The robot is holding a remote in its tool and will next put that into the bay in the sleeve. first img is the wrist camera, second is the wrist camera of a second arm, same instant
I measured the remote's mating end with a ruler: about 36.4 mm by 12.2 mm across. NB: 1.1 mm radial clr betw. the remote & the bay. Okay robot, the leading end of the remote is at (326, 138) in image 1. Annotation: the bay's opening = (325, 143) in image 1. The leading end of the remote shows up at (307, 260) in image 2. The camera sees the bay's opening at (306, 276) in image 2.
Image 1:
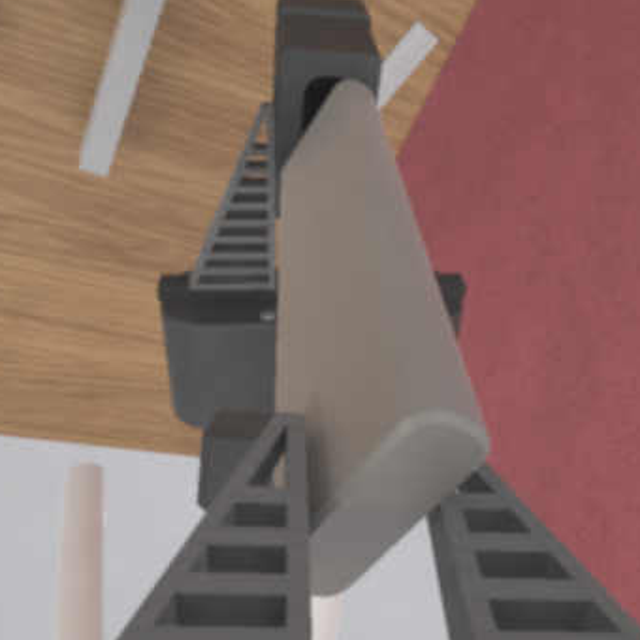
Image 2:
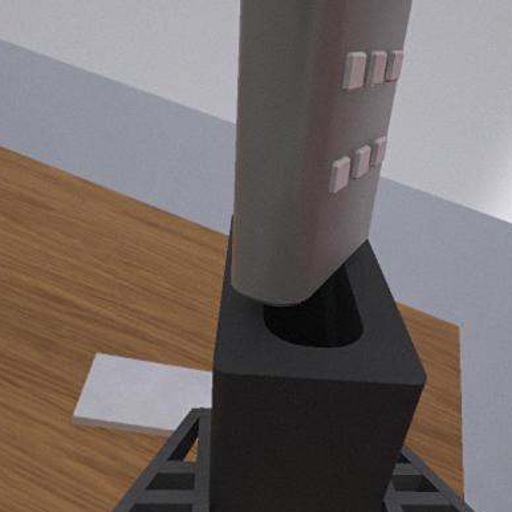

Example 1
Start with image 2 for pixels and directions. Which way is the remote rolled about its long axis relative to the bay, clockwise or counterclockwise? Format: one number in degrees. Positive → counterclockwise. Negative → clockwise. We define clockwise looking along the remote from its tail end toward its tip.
-28
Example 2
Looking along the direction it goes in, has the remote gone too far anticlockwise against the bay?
No
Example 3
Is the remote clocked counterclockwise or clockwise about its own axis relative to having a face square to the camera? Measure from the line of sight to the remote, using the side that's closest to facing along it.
clockwise
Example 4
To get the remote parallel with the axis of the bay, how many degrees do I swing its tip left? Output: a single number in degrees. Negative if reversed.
1
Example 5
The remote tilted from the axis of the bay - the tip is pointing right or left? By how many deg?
1° right
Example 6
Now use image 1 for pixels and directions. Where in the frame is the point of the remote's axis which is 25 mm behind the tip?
(330, 173)
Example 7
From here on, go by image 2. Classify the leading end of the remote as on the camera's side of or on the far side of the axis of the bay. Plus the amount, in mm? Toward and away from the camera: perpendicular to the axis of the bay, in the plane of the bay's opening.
2.1 mm to the far side
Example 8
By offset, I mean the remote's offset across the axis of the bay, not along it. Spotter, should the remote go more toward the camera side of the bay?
Yes
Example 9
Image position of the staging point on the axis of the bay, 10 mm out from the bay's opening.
(314, 220)
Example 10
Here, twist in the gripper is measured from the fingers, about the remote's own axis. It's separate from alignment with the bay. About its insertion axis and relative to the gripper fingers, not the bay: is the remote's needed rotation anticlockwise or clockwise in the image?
anticlockwise
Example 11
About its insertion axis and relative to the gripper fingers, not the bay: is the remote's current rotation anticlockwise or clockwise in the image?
clockwise
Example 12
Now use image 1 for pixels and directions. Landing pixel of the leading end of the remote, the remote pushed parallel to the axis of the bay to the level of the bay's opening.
(325, 136)
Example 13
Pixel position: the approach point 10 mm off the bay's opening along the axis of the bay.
(327, 157)
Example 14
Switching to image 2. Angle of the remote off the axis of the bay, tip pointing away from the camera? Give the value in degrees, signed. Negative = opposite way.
-3
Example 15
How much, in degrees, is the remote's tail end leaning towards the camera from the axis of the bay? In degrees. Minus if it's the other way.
-3
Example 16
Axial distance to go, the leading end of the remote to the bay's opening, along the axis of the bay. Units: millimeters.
2.0 mm
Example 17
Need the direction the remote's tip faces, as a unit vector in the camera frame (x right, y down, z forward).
[-0.06, 0.85, 0.53]
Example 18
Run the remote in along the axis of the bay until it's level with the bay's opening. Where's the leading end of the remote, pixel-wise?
(305, 270)
